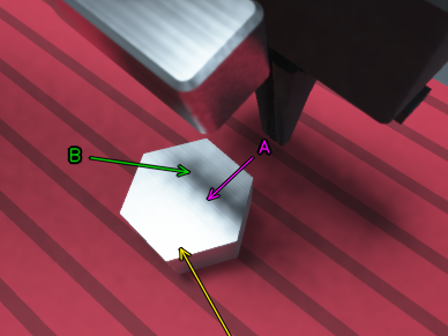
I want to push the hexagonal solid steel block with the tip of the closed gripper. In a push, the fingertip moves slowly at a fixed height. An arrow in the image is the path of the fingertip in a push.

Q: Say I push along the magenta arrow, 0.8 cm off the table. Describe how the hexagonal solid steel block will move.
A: It slides along with almost no turn.
